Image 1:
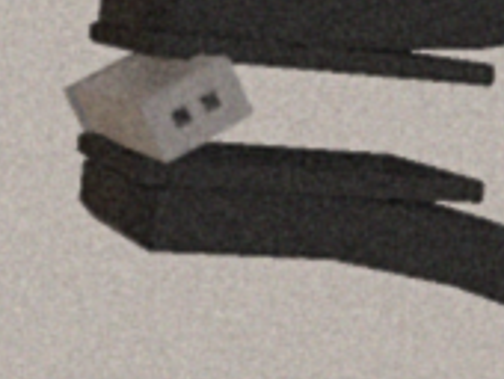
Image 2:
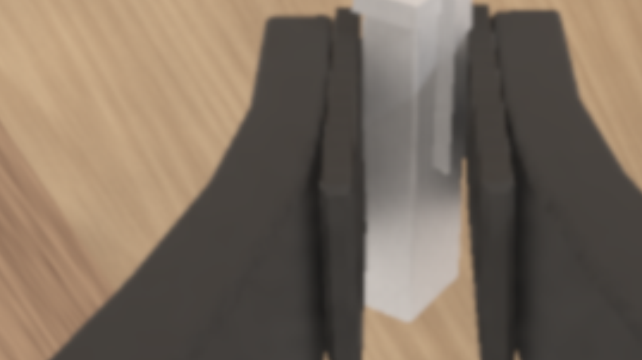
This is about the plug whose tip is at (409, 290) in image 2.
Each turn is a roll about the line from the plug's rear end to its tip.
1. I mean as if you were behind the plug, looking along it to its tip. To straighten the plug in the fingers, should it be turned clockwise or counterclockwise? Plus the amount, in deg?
Counterclockwise, 32 degrees
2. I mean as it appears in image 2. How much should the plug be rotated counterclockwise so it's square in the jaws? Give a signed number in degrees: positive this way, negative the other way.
32
